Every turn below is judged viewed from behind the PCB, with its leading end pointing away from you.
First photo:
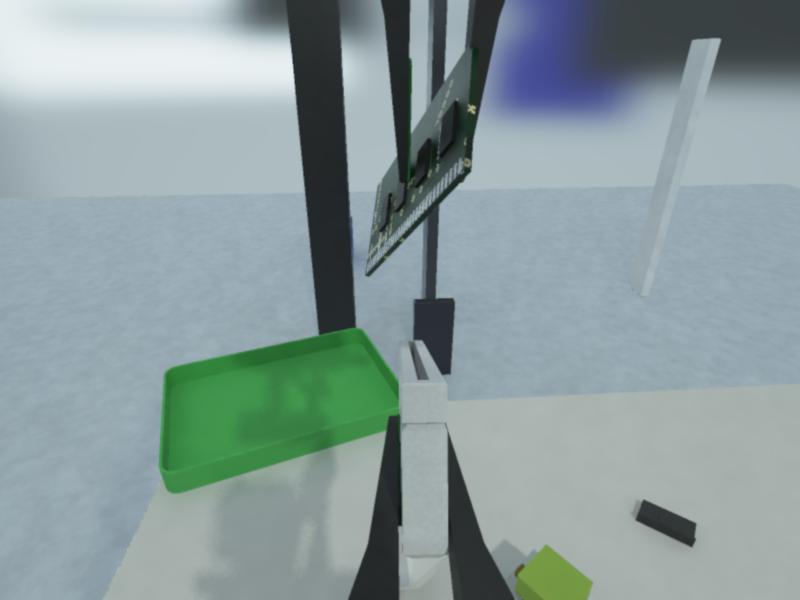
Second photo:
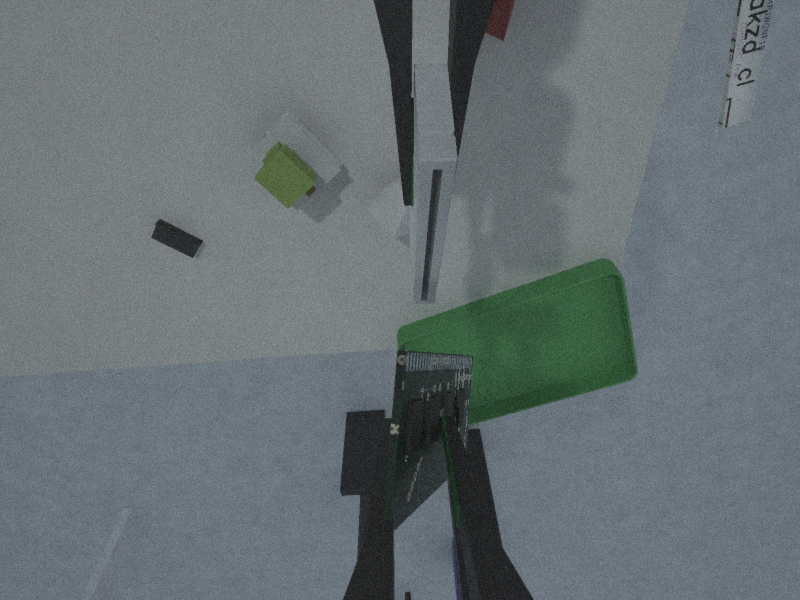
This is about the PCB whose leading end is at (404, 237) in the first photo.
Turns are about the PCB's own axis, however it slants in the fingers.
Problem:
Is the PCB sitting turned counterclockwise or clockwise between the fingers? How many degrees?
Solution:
Counterclockwise, 21°
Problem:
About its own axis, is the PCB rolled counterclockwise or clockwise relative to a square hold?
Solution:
Counterclockwise
